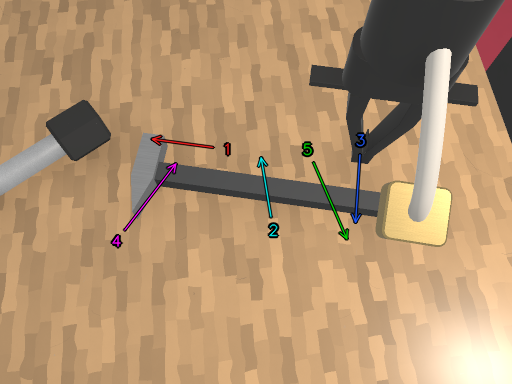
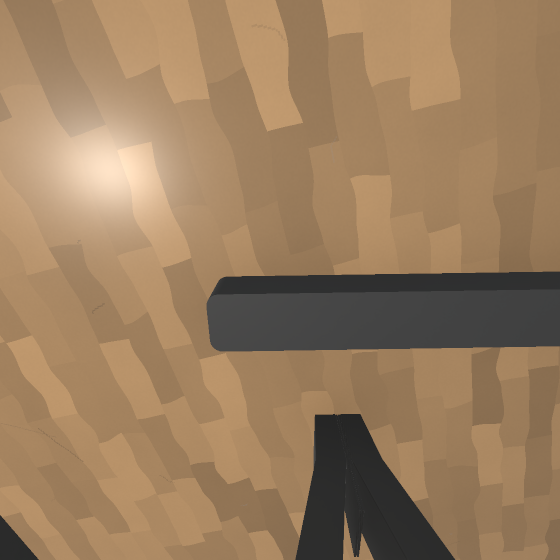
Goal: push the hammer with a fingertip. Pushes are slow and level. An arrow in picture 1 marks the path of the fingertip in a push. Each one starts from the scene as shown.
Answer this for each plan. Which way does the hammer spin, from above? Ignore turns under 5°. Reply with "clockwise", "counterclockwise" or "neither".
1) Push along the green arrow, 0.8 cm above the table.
clockwise
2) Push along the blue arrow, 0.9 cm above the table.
clockwise
